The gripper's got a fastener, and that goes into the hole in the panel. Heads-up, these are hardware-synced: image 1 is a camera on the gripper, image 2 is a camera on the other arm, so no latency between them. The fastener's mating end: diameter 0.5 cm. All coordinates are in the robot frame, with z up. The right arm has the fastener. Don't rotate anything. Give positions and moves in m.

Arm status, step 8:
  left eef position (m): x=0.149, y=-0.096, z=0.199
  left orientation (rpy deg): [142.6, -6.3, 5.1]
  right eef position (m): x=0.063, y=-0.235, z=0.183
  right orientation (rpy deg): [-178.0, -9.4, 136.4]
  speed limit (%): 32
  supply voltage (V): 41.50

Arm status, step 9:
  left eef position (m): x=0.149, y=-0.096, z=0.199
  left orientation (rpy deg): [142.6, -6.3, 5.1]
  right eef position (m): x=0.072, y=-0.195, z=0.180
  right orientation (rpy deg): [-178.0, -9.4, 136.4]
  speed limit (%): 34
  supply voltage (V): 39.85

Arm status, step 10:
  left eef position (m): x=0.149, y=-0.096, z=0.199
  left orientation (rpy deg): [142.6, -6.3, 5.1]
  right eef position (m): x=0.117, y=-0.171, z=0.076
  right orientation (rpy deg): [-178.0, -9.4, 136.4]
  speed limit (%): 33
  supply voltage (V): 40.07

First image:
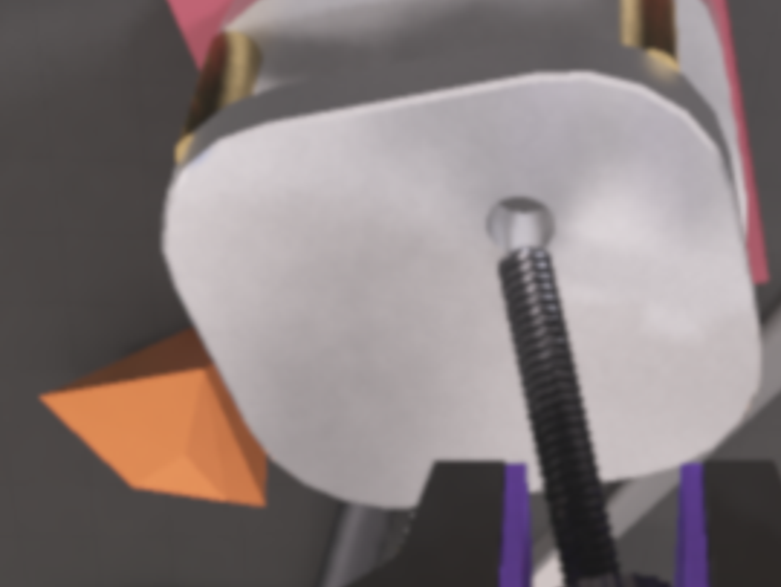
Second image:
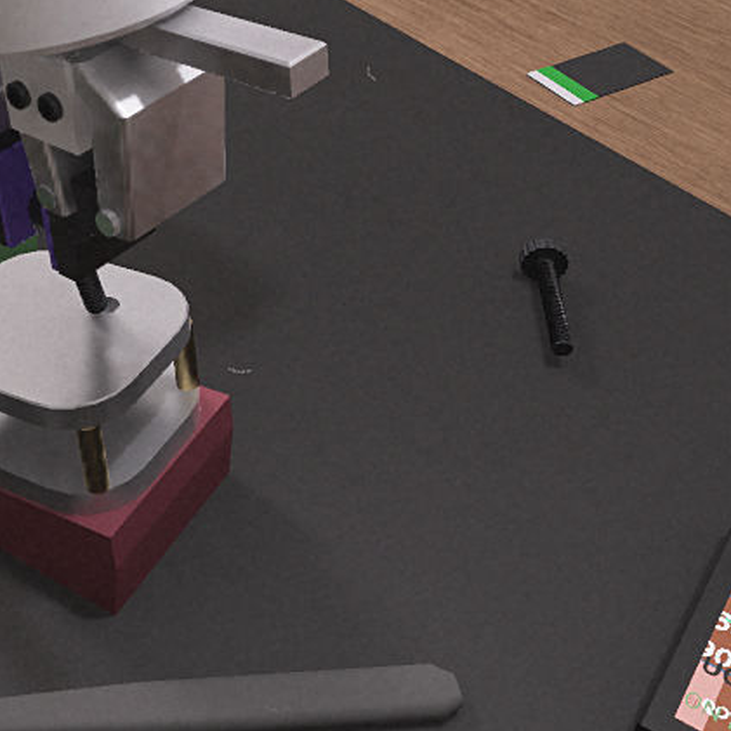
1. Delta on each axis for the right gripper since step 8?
x=0.054, y=0.064, z=-0.107

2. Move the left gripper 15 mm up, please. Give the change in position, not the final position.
x=0.000, y=0.000, z=0.015
